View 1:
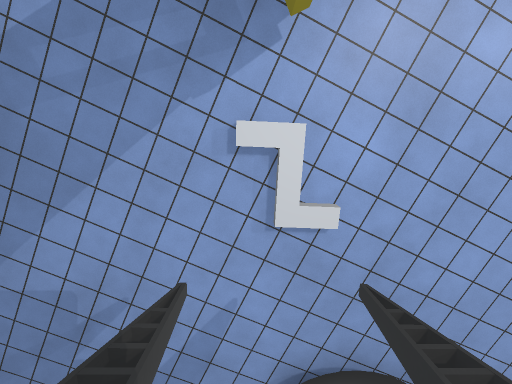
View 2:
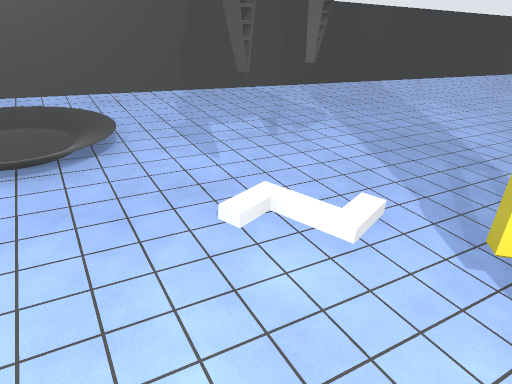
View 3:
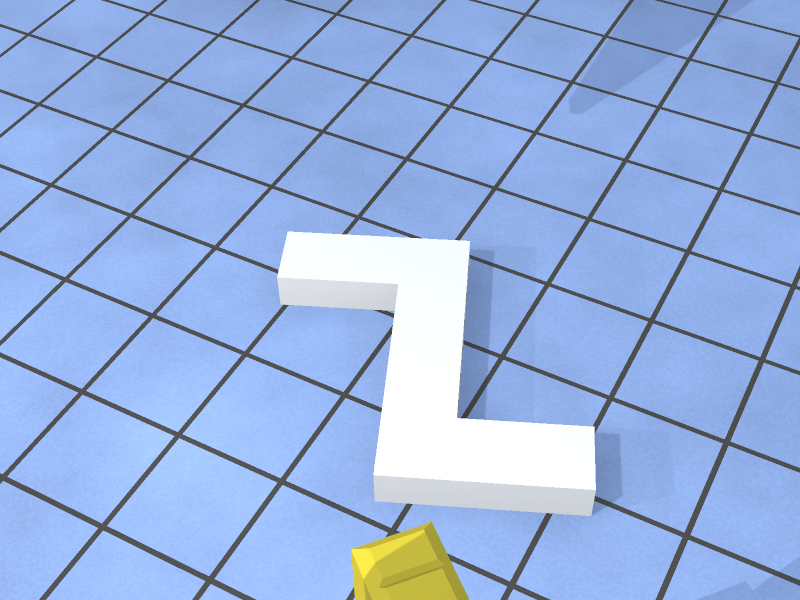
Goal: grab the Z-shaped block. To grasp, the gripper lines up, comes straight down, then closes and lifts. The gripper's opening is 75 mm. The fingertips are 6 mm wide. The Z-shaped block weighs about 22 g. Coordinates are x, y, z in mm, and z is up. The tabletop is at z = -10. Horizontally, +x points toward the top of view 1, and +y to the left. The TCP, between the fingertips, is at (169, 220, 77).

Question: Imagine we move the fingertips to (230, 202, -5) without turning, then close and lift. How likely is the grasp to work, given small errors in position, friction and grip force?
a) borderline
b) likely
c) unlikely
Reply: a
